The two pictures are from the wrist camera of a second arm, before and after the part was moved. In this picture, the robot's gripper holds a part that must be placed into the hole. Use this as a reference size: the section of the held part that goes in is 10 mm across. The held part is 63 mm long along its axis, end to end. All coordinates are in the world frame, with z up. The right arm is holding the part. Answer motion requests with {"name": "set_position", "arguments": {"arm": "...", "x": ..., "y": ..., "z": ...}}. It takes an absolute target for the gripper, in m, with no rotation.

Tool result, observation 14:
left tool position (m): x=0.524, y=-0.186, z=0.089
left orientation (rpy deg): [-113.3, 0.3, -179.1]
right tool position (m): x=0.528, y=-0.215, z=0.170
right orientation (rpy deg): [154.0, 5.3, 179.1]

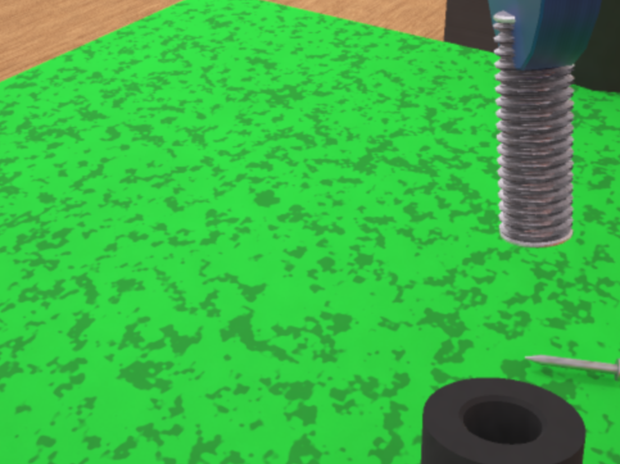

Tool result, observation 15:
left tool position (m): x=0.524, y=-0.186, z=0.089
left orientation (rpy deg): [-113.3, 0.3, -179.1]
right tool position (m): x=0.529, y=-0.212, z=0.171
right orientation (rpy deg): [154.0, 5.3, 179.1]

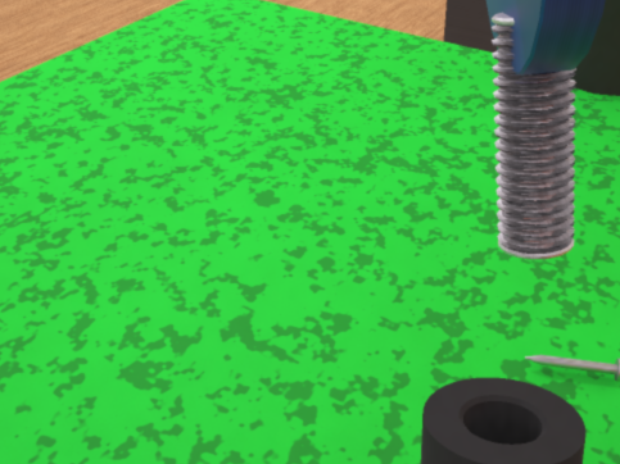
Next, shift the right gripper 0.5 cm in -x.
{"name": "set_position", "arguments": {"arm": "right", "x": 0.524, "y": -0.212, "z": 0.171}}
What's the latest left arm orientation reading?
[-113.3, 0.3, -179.1]
